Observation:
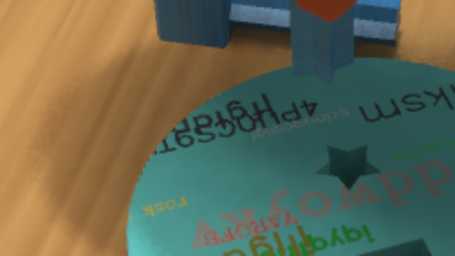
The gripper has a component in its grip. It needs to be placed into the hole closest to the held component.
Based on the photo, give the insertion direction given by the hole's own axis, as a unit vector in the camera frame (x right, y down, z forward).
[0.03, 0.73, 0.68]
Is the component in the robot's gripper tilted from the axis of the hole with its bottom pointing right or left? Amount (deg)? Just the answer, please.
0.9° right
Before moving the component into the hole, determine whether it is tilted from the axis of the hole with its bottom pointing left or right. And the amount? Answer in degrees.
0.9° right
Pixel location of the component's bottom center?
[320, 62]
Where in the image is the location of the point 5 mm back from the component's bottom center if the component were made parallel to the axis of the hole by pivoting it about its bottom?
[320, 39]
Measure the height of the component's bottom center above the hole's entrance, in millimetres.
28.9
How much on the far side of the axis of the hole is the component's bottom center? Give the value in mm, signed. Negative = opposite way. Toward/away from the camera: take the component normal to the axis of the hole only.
-4.9
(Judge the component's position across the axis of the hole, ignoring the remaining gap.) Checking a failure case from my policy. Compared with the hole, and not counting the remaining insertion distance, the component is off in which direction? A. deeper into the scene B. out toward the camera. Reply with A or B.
B
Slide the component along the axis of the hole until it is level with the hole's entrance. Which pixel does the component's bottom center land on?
[321, 185]
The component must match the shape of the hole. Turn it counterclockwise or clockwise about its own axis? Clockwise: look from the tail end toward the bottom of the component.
Clockwise
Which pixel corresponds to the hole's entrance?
[348, 165]
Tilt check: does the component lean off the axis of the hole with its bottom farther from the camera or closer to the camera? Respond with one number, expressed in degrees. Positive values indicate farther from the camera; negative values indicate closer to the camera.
0.3
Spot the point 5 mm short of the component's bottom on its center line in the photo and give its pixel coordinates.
[319, 39]
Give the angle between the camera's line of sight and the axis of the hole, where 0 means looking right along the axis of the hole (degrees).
43.8
